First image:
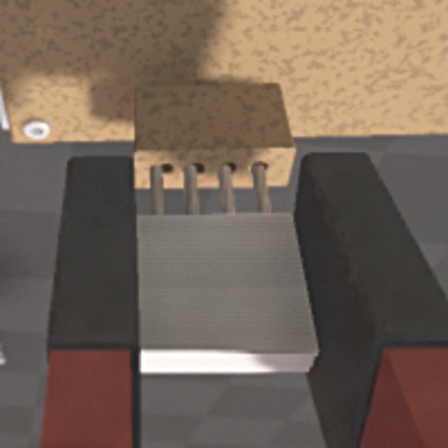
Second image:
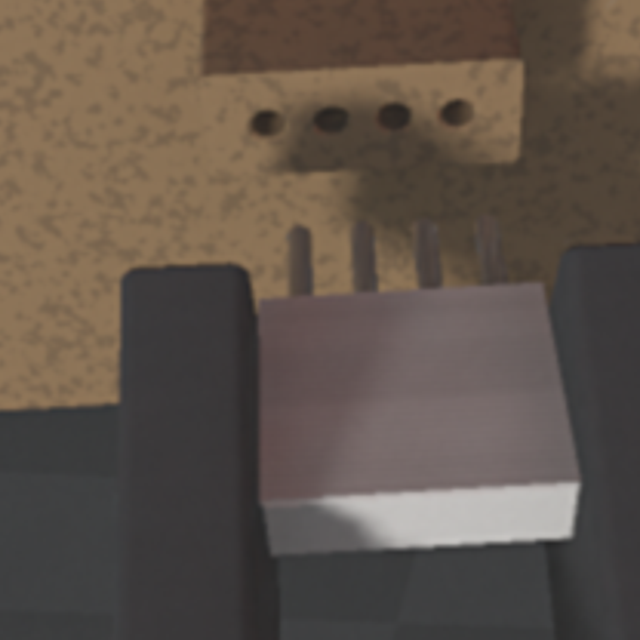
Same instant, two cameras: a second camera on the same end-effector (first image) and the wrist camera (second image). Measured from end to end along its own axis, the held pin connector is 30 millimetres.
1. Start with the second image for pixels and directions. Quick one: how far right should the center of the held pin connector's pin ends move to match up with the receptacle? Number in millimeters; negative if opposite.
-1.7
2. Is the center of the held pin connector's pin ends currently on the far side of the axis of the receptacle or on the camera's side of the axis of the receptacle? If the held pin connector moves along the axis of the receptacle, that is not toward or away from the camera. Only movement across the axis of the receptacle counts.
far side
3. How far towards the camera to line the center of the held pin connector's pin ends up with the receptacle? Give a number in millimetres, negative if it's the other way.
7.1
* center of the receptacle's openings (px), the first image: [212, 169]
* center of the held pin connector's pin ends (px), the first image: [206, 168]
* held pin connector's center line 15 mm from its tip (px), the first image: [215, 257]
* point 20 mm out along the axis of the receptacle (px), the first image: [225, 280]
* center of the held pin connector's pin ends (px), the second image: [392, 229]
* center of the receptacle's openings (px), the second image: [363, 120]
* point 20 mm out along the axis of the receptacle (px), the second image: [375, 296]
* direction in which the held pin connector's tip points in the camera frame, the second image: [-0.06, -0.75, 0.66]
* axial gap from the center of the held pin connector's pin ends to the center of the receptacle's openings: 5.3 mm
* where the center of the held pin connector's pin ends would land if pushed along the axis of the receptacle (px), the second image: [389, 186]
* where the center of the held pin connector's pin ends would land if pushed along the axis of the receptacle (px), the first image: [203, 141]
